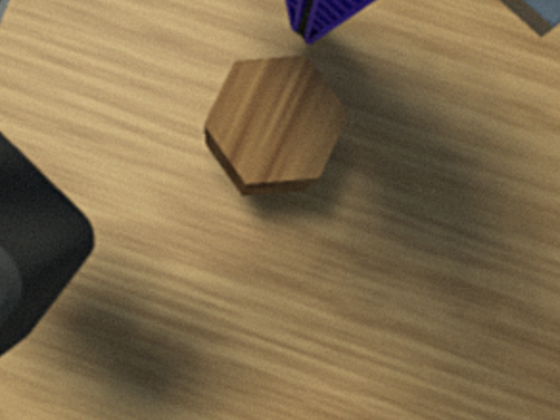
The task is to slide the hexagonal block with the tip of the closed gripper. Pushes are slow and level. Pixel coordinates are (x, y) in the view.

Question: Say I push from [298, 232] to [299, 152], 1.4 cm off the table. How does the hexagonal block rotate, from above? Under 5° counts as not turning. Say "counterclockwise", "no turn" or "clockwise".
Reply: counterclockwise

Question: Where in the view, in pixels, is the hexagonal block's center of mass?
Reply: [272, 129]
